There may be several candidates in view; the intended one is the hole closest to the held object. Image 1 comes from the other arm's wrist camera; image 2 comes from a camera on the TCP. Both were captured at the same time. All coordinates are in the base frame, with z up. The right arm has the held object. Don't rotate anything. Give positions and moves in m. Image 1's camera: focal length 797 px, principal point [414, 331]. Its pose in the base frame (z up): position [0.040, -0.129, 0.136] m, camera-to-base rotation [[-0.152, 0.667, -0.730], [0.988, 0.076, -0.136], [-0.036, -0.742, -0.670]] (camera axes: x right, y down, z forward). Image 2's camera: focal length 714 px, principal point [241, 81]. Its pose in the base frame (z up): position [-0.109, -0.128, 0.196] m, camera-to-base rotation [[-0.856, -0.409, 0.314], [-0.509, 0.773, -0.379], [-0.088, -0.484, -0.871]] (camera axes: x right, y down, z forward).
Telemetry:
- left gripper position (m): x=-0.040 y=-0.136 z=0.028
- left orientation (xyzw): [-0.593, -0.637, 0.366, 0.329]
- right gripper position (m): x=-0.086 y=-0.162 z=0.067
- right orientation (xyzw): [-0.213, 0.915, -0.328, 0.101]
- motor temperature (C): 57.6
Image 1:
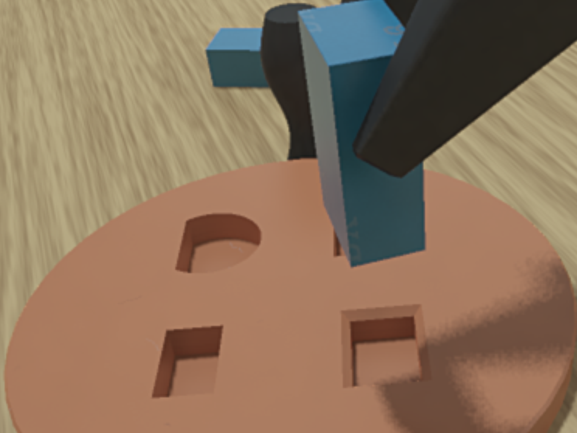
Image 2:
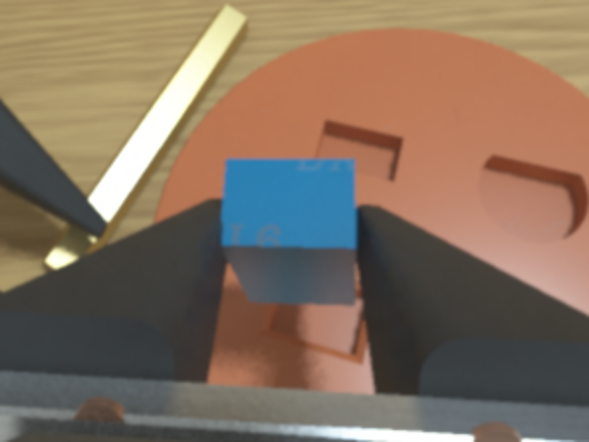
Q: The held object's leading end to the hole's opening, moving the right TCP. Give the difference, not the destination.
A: x=-0.004 y=-0.001 z=-0.035
